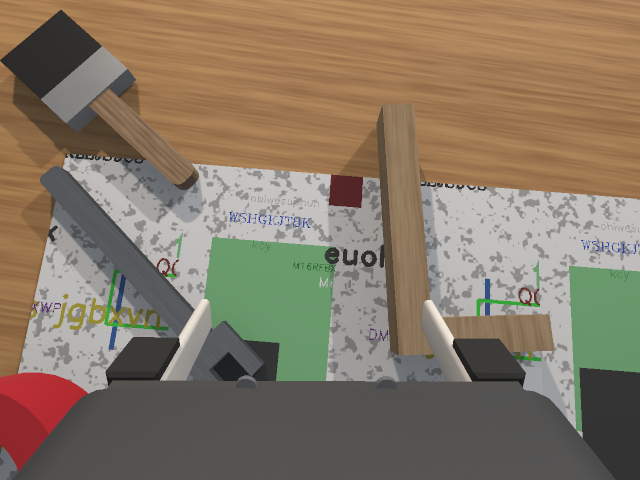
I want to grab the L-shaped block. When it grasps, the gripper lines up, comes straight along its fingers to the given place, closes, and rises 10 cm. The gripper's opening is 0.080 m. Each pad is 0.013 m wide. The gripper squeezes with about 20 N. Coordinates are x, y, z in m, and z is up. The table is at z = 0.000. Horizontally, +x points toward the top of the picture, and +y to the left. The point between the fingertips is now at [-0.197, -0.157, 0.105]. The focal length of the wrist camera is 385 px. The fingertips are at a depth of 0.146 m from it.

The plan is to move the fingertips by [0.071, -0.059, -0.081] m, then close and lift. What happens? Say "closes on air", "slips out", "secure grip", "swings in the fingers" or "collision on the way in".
secure grip

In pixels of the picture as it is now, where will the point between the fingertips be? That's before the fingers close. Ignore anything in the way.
[412, 197]

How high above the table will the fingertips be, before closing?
0.024 m

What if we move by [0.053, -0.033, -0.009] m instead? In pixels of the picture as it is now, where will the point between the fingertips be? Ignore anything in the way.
[393, 187]

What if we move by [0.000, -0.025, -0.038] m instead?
[368, 314]
